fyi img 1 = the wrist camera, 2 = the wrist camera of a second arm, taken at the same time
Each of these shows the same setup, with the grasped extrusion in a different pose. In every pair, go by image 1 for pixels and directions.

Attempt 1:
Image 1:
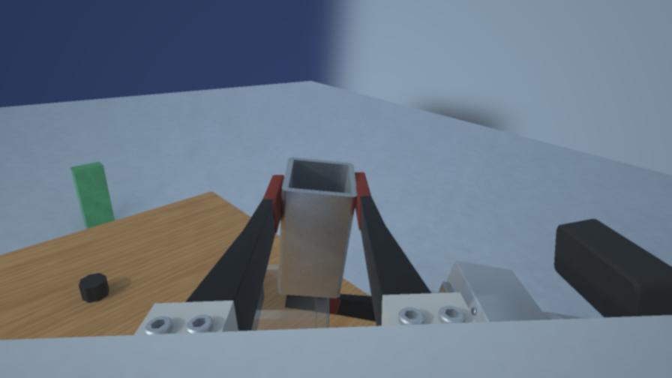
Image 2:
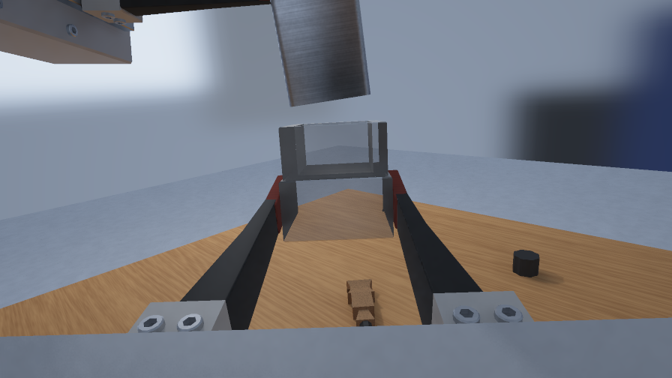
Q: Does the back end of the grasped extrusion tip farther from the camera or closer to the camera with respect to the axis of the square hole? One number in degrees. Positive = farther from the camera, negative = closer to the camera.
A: -6
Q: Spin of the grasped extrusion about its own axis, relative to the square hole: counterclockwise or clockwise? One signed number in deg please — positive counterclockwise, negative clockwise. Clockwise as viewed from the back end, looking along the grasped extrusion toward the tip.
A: 0

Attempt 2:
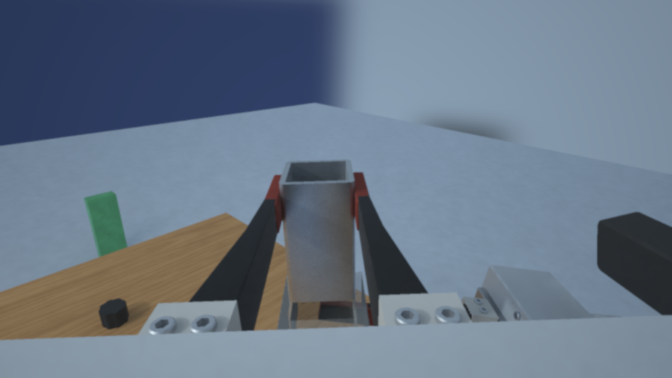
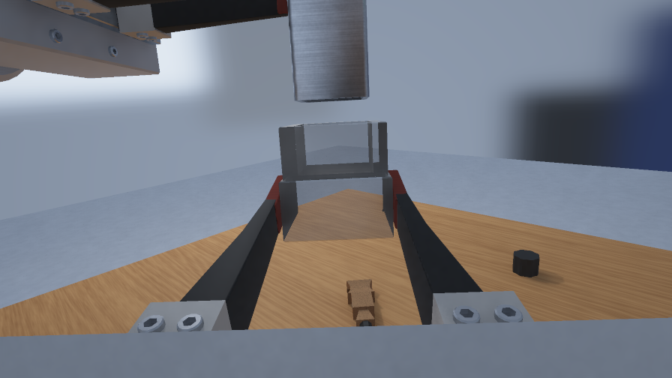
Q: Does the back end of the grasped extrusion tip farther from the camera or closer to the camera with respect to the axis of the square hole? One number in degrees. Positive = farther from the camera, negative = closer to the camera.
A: 0
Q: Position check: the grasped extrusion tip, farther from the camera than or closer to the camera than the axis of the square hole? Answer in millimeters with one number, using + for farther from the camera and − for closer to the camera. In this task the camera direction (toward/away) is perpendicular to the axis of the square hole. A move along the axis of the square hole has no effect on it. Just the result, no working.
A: 0
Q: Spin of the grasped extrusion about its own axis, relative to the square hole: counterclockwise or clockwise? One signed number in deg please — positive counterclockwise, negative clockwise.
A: 0

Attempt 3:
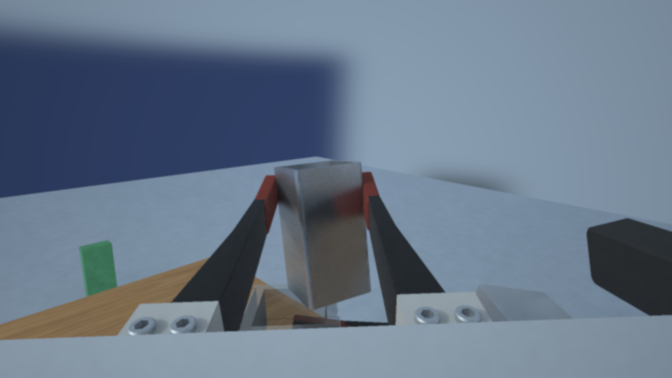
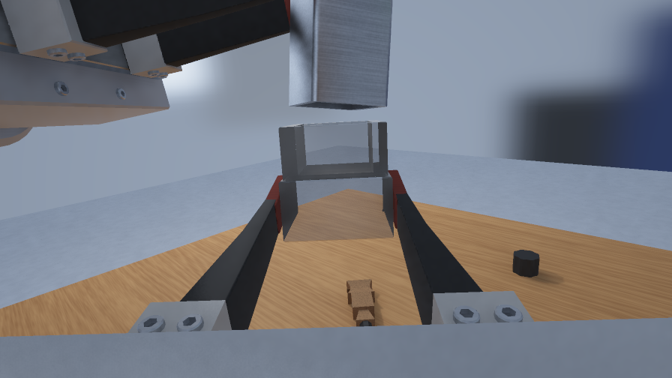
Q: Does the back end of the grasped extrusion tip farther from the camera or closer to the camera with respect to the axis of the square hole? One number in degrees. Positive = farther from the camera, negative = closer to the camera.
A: 5
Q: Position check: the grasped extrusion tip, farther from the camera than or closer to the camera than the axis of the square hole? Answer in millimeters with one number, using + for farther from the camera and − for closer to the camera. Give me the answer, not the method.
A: 0
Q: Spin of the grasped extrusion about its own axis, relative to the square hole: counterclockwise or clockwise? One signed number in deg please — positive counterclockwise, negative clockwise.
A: 26

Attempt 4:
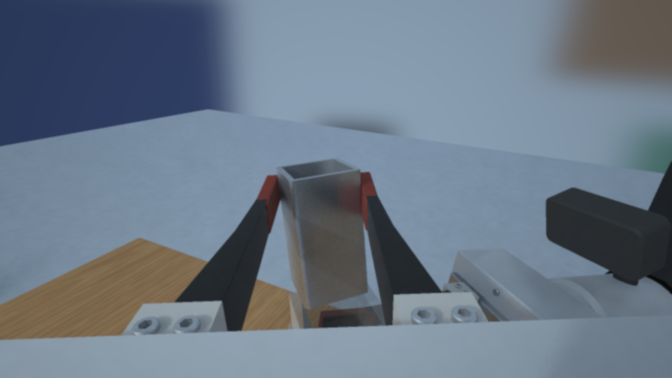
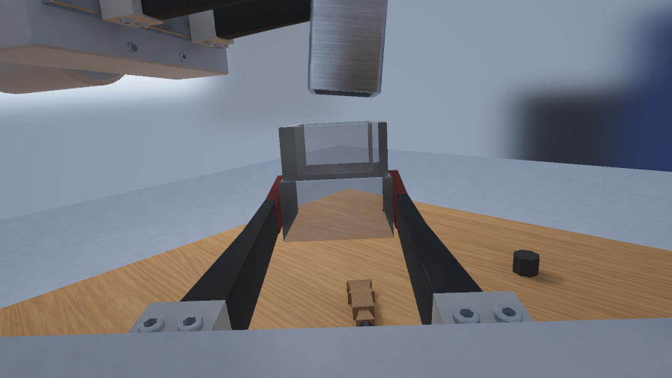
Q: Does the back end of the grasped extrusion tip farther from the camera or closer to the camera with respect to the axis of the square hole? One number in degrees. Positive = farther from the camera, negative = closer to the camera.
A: 6
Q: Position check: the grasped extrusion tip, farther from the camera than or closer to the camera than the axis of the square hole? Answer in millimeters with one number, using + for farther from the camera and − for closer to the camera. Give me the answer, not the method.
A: 3
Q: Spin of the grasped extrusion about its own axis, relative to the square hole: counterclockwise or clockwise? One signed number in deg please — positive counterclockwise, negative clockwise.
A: 2

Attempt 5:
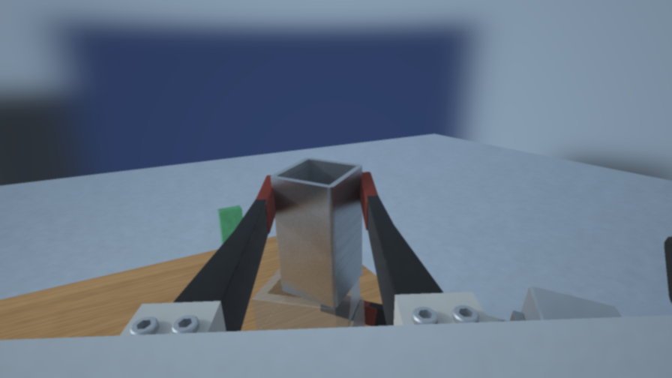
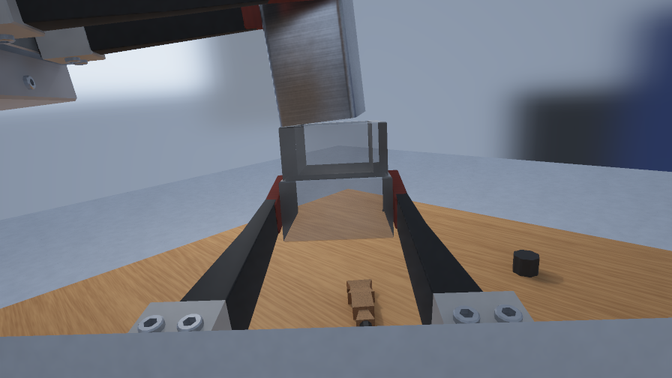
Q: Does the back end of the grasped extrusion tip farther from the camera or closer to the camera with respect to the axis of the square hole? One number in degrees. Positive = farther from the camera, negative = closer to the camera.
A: -6
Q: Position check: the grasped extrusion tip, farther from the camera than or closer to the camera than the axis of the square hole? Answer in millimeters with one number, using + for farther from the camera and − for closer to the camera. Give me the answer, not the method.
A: -6
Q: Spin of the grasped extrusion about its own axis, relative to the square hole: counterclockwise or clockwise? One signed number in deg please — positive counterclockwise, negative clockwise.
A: -11

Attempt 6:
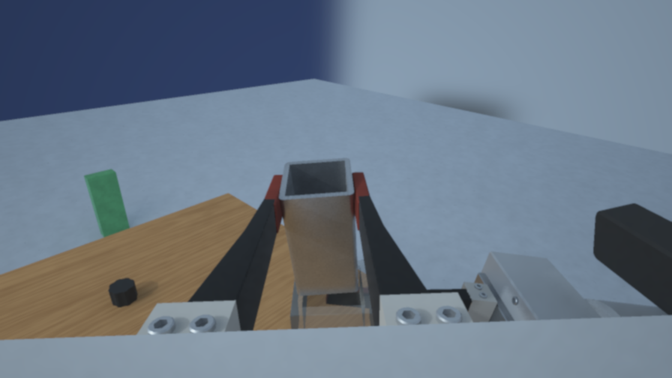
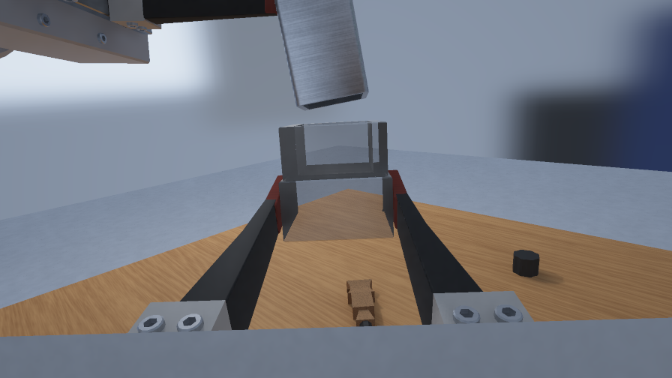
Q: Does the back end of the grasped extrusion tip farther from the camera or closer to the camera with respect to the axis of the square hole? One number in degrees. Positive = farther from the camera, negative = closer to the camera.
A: -8
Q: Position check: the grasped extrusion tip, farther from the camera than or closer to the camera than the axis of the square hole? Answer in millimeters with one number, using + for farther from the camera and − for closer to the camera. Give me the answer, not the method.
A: 0
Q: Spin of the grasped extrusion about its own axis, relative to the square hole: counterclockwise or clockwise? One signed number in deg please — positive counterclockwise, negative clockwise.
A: 0
